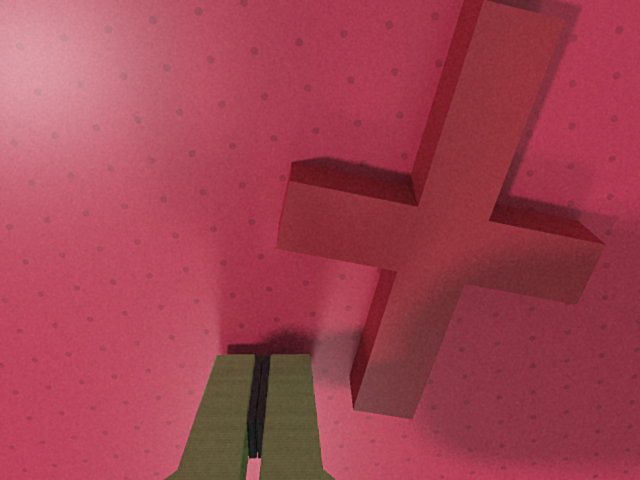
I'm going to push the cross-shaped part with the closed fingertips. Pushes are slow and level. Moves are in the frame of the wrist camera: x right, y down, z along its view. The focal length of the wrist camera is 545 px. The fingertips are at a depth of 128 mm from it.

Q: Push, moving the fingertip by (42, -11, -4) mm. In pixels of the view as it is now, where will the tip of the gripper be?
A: (445, 328)

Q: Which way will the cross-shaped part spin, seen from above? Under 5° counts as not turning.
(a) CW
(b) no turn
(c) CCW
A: c
